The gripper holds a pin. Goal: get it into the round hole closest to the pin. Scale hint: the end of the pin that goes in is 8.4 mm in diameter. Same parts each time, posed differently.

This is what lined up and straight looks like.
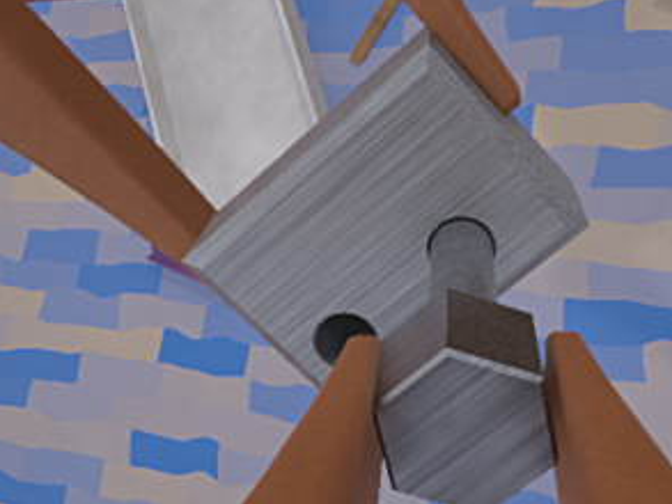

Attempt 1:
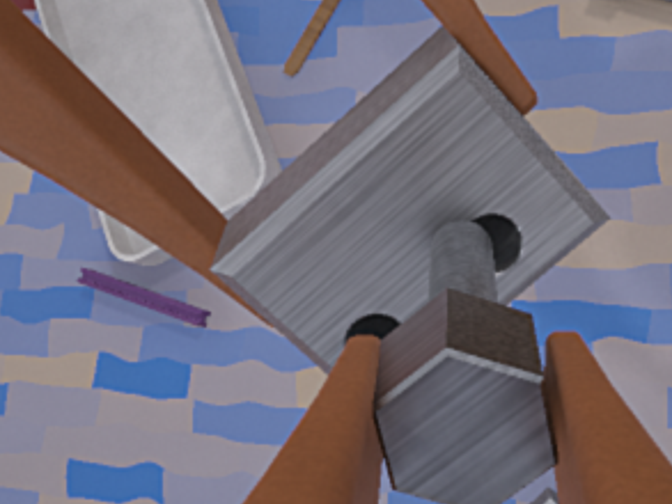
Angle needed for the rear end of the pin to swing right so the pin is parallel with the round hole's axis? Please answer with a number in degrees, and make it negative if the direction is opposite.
6
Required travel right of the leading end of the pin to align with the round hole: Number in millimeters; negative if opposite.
4.0
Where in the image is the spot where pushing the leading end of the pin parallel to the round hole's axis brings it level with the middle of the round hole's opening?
x=459, y=241
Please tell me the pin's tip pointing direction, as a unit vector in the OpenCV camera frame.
[0.00, -0.34, 0.94]
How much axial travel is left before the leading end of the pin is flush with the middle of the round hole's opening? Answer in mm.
2.9 mm
